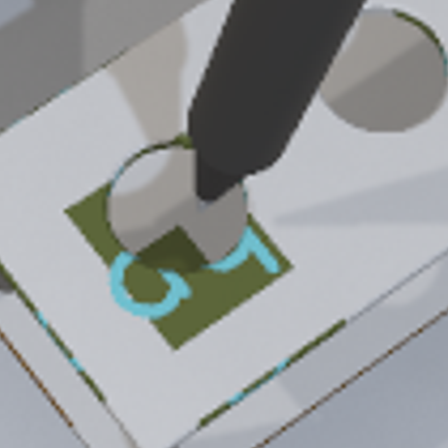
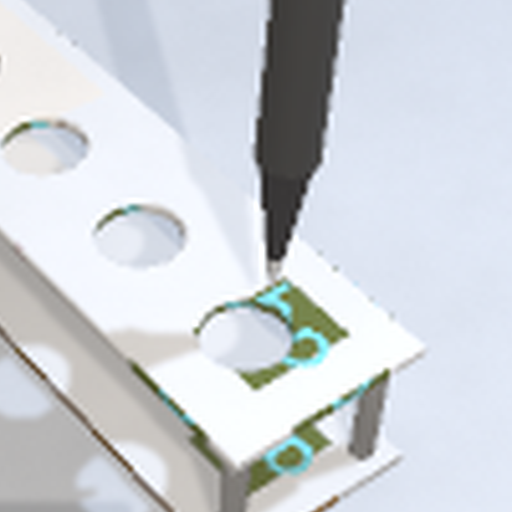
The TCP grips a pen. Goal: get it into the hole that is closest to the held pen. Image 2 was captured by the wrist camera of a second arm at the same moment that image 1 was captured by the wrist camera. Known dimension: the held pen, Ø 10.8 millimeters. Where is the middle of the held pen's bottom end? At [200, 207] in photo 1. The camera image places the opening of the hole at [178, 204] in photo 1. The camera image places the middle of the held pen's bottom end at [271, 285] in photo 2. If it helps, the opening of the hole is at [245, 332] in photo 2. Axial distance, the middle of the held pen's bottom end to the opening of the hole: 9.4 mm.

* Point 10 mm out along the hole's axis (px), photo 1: [180, 171]
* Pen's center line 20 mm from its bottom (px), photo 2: [284, 186]
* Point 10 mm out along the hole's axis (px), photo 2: [248, 292]
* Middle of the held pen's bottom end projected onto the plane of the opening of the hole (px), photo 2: [268, 323]
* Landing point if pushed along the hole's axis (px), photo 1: [198, 236]
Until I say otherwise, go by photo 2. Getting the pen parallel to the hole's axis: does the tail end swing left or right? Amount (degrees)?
1 degree left
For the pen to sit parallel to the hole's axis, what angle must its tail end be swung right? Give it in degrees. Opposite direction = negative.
-1
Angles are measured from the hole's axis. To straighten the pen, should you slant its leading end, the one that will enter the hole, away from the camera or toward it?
away
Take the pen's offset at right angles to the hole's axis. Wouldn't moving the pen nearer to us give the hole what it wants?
Yes
